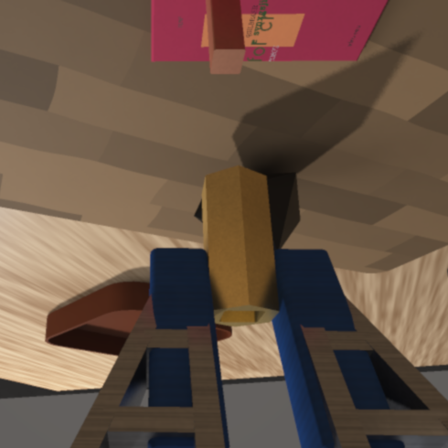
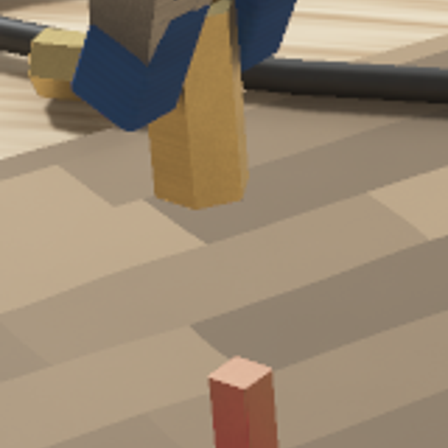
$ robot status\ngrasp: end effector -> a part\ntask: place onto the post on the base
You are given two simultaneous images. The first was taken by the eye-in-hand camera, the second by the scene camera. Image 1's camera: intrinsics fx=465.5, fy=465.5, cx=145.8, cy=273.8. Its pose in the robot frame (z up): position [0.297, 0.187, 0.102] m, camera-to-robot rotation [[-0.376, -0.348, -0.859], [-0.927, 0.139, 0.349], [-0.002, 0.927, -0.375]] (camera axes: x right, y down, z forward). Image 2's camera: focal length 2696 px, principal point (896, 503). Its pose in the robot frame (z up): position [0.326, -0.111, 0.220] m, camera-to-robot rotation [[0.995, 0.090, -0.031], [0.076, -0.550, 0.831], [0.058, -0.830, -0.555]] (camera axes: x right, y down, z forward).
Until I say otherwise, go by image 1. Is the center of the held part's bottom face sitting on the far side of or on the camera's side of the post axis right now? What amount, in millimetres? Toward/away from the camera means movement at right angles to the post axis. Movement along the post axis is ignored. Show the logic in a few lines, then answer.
Image 1: leading end at (232, 184), post at (227, 62)
Image 2: leading end at (202, 189), post at (240, 372)
Let g be the gap along the axis, d the offset away from image 1's camera, and s the offset to the right in image 1
s ≈ -0.9 mm
In image 1 it looks 21.3 mm out along the axis: 0.7 g + 0.72 d = 21.3
In image 2 it looks -2.7 mm across the axis (right is positive): -0.88 d - 0.47 s = -2.7
Solving: g = 26.8 mm, d = 3.5 mm
Answer: far side, 3.5 mm
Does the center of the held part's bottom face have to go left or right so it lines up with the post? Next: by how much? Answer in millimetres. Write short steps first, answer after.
Leading end at (232, 184), post at (227, 62)
Gap along the axis ≈ 27.0 mm
Pushed straight on, it lands at (224, 75)
Its miss has a component of 4.3 px left
Scale that way ≈ 4.89 px/mm
Offset = 4.3 / 4.89 = 0.9 mm
Answer: right, 0.9 mm
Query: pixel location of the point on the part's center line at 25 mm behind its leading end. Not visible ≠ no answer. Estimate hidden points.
(241, 308)
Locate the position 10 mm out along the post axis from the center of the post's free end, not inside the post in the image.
(230, 100)
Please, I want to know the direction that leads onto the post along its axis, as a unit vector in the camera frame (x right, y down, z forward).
[0.00, -0.93, 0.37]
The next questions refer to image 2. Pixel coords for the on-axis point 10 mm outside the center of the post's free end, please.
(234, 309)
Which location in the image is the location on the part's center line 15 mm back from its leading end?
(193, 84)
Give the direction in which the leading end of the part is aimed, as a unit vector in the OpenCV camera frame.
[-0.06, 0.84, 0.55]
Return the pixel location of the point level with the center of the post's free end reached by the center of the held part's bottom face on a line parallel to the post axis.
(219, 365)
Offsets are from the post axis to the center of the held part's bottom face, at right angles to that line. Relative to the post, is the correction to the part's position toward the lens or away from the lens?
Toward the lens
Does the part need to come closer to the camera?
Yes.
